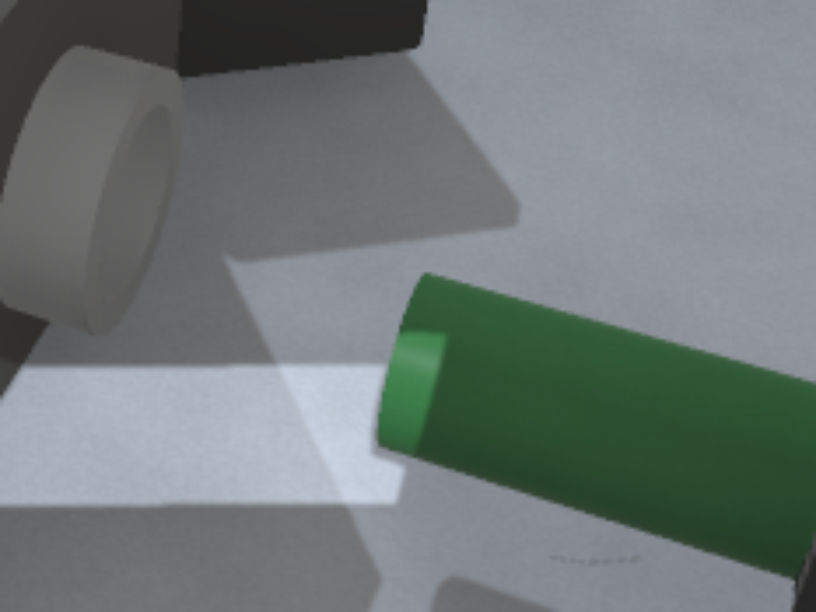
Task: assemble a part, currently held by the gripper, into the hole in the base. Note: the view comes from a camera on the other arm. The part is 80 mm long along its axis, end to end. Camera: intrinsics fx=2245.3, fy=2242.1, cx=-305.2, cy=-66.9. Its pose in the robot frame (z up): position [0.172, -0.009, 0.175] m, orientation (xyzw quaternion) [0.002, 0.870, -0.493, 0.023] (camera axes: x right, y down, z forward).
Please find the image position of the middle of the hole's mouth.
[136, 202]

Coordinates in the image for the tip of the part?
[404, 359]

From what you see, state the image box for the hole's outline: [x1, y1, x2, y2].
[98, 105, 171, 300]

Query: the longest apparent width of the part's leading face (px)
180 px

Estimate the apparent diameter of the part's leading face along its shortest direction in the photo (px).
26 px

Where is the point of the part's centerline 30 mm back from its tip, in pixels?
[722, 456]

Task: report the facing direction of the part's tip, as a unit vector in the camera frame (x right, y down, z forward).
[-0.86, -0.22, 0.46]

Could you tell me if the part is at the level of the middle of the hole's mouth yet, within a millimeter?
No

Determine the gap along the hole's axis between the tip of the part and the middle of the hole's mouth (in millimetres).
30.7 mm

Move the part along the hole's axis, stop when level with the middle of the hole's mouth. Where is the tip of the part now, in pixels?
[115, 269]

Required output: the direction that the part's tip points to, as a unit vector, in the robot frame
[0.87, -0.49, -0.01]

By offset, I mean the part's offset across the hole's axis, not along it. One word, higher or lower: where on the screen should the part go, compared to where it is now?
higher

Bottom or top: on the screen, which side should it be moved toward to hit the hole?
top

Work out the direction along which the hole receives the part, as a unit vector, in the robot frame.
[0.87, -0.49, 0.00]

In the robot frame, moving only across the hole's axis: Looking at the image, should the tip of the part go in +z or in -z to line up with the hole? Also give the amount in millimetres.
+z, 5.3 mm

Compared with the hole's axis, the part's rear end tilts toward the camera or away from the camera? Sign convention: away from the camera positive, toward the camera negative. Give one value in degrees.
-1
